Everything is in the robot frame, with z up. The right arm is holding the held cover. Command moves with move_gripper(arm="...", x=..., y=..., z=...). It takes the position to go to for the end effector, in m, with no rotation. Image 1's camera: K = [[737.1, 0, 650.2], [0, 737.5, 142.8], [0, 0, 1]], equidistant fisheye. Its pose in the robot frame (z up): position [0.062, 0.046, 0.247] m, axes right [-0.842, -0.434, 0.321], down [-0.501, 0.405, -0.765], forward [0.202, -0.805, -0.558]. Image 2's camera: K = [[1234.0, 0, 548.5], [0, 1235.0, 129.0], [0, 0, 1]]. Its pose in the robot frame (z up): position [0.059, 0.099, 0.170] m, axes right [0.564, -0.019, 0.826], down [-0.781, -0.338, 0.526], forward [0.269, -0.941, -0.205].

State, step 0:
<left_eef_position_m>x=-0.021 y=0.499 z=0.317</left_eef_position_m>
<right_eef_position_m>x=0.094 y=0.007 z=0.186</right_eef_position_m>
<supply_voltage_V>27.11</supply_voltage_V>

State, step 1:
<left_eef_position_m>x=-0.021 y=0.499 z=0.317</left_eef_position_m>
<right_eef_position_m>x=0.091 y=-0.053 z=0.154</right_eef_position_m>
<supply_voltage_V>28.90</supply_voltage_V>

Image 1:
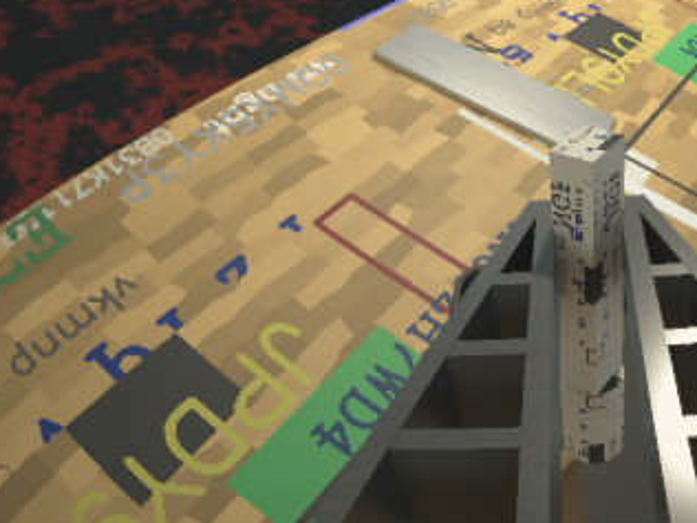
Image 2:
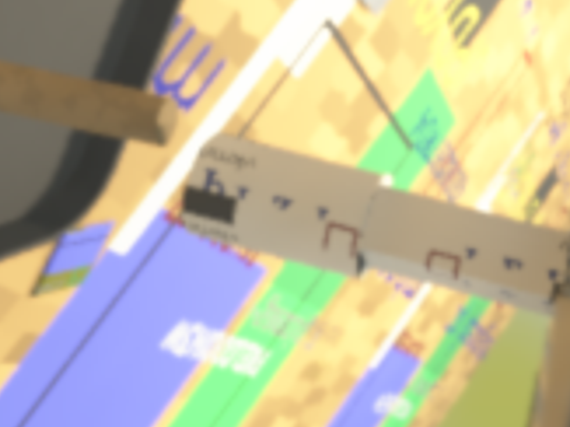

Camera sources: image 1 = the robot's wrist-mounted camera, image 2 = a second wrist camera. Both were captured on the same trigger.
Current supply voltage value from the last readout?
28.90 V
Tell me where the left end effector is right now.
x=-0.021 y=0.499 z=0.317
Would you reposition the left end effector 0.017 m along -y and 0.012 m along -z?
move_gripper(arm="left", x=-0.021, y=0.482, z=0.305)
